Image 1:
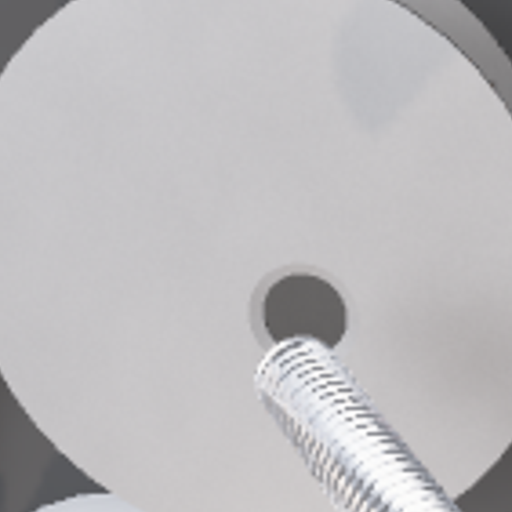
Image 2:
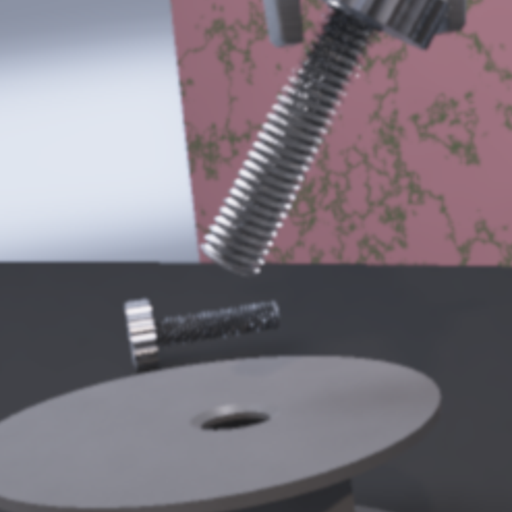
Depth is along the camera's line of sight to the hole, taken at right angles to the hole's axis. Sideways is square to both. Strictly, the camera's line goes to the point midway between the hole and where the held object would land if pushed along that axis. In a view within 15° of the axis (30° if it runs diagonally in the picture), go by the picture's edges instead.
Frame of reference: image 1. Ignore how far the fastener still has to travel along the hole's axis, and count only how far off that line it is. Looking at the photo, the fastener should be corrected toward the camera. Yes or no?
No
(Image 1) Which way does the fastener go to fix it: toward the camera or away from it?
Away from the camera, 4 mm.
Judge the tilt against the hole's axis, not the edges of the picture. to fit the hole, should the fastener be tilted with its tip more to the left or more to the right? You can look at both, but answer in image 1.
right
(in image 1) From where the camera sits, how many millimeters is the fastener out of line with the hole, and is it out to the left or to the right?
2 mm, to the right
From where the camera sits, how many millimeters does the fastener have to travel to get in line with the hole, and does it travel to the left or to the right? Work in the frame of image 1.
2 mm, to the left
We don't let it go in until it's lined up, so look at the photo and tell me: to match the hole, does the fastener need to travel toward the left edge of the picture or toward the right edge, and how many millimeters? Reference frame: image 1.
Toward the left edge, 2 mm
